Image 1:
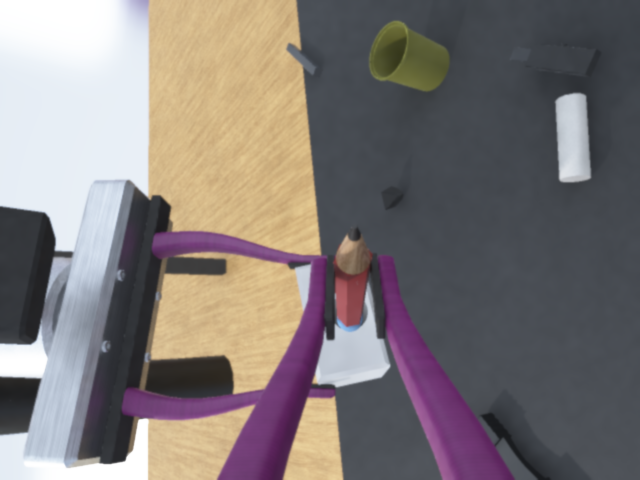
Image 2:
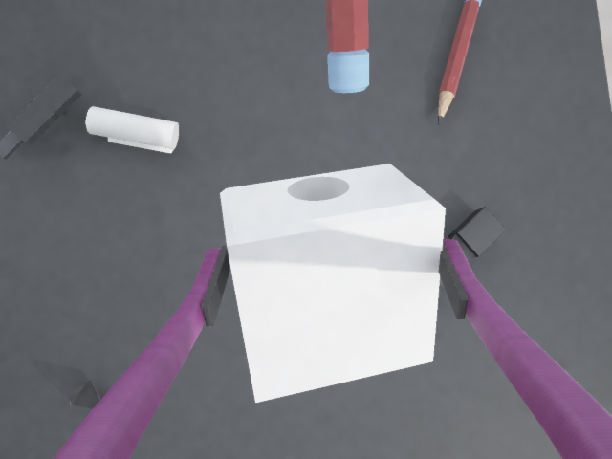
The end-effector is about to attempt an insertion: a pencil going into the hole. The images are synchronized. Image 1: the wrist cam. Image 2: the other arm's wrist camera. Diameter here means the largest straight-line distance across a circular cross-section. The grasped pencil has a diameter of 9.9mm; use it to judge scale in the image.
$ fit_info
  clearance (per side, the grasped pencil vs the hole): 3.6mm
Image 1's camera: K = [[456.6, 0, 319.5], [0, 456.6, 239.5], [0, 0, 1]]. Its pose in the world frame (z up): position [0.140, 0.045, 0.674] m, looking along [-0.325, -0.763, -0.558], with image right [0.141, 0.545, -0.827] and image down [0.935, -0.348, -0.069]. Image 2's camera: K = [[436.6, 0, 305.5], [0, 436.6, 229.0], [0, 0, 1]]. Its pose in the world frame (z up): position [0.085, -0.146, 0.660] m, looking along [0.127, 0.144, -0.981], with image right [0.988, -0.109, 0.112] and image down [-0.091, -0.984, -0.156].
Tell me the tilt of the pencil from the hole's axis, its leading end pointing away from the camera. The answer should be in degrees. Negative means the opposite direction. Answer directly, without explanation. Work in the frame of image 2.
0
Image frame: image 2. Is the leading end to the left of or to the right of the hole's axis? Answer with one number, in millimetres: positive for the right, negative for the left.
9.2
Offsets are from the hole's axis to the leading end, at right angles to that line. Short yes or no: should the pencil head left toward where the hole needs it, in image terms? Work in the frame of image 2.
Yes
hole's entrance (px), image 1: [349, 311]
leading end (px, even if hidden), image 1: [349, 319]
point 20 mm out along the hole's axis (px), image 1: [349, 300]
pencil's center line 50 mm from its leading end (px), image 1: [351, 284]
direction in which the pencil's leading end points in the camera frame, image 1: [0.05, 0.37, 0.93]
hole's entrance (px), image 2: [318, 187]
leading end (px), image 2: [349, 89]
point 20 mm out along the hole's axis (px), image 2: [313, 114]
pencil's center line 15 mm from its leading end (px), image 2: [347, 22]
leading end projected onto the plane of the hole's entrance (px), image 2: [351, 185]
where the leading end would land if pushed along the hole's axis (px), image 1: [349, 331]
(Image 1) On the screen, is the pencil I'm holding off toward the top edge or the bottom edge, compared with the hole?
bottom
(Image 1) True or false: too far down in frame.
True
